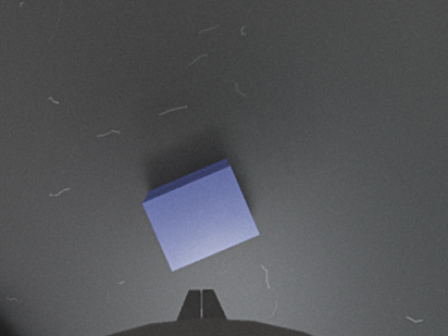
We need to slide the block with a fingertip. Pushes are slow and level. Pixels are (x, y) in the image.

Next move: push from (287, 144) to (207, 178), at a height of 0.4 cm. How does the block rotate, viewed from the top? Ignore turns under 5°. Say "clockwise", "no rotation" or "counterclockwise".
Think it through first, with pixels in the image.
In the image, it goes mostly left.
The center of mass is at (200, 211).
The push's line passes above the center of mass.
Pushing left, above the center of mass, turns it counterclockwise.
Answer: counterclockwise
